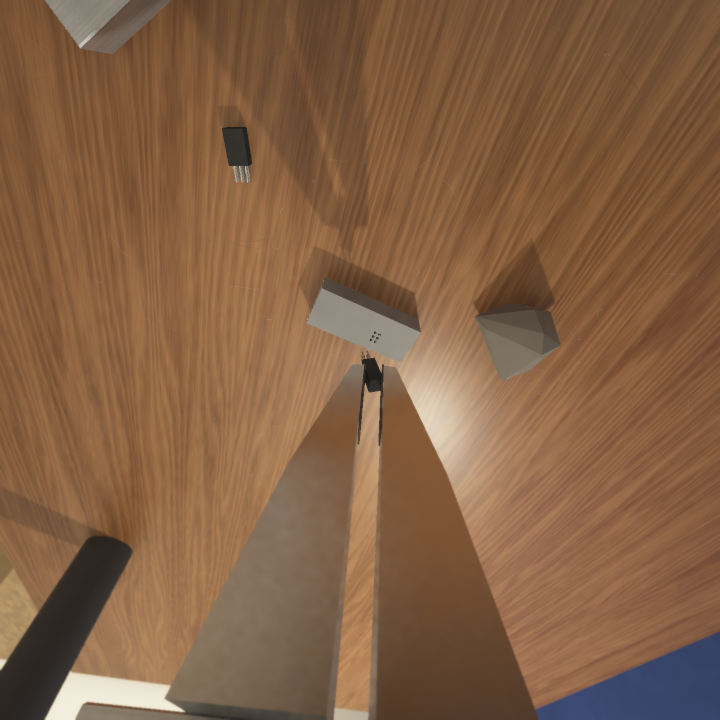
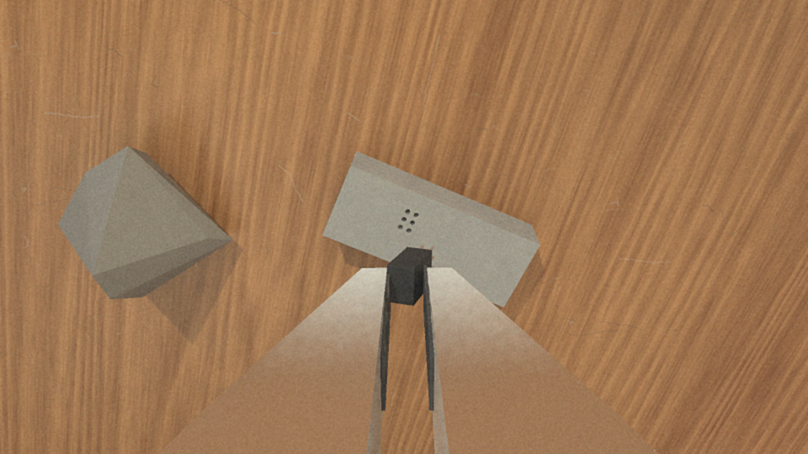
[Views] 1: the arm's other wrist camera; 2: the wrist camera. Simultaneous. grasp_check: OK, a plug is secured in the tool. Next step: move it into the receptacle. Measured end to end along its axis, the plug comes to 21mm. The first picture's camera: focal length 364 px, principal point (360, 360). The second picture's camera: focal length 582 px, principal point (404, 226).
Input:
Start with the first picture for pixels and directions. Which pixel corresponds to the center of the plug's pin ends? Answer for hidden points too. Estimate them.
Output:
(364, 355)

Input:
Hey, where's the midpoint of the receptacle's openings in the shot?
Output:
(375, 337)

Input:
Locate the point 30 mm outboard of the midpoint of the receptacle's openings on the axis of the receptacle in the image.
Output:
(374, 370)

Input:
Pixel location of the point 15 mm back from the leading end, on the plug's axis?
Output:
(372, 377)

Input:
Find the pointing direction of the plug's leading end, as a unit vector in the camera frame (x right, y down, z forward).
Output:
[-0.25, -0.67, 0.70]

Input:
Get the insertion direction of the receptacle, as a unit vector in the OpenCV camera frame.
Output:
[0.04, -0.58, 0.82]

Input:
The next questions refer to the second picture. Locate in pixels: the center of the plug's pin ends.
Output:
(427, 257)

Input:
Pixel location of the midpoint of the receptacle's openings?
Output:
(408, 221)

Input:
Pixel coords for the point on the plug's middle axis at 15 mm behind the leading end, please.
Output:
(408, 277)

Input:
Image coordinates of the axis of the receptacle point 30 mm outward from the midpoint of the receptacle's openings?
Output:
(404, 271)

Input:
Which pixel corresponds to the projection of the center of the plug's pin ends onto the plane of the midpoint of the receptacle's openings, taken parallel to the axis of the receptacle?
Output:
(427, 225)

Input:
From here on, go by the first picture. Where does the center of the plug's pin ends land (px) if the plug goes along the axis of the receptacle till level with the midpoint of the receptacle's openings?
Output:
(365, 334)

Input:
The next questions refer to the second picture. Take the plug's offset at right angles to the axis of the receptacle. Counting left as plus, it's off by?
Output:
-5.2 mm

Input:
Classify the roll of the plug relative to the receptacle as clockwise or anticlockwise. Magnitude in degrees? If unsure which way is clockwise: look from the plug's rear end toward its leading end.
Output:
24° anticlockwise

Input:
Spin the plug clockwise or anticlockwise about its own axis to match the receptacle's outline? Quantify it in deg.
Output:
24° clockwise

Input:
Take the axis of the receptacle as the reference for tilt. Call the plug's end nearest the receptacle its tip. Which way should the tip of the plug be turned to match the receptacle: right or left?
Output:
Left

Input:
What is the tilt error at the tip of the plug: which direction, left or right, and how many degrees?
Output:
Right, 17°

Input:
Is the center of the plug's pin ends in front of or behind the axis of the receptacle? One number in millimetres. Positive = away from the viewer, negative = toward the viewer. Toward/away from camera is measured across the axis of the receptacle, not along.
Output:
1.2

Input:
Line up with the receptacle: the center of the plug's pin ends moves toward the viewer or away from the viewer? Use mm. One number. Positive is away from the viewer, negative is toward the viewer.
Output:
-1.2

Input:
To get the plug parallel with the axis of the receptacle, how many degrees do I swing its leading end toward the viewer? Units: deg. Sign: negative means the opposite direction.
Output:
8

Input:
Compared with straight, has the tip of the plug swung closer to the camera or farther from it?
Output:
farther
